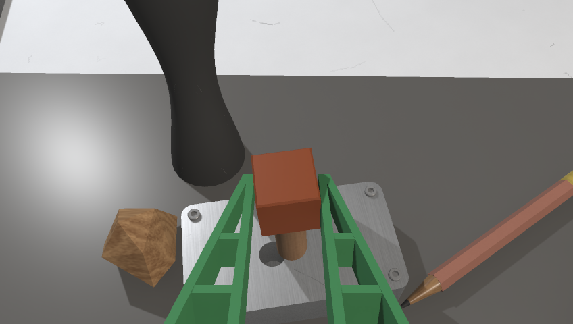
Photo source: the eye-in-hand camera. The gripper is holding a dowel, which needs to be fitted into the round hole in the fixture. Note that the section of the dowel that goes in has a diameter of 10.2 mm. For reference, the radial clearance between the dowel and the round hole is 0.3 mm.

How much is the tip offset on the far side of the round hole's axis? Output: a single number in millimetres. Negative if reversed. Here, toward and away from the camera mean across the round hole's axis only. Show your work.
Tip at x=291, y=246, round hole at x=272, y=254
Gap along the axis ≈ 32.8 mm
Pushed straight in, it lands at x=291, y=282
Its miss has a component of 29.0 px nearer to the camera
Scale that way ≈ 2.36 px/mm
Offset = 29.0 / 2.36 = 12.3 mm
=> -12.3
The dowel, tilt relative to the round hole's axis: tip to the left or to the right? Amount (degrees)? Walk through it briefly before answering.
Tip at x=291, y=246
30 mm back along its center line: x=287, y=201
If it were straight, that would be at x=292, y=201
The difference has a component of 5.6 px to the left
At about 3.47 px/mm, that's 5.6 / 3.47 = 1.6 mm
Its top leans asin(1.6 / 30) = 3° that way, so its tip points to the right
=> 3 degrees right
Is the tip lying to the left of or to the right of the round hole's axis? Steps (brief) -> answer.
Tip at x=291, y=246, round hole at x=272, y=254
Gap along the axis ≈ 32.8 mm
Pushed straight in, it lands at x=291, y=282
Its miss has a component of 18.1 px to the right
Scale that way ≈ 2.51 px/mm
Offset = 18.1 / 2.51 = 7.2 mm
=> right
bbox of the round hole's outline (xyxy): [259, 242, 285, 266]
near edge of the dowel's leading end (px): x=292, y=260
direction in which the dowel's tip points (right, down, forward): [0.05, 0.57, 0.82]
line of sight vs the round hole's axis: 25 degrees
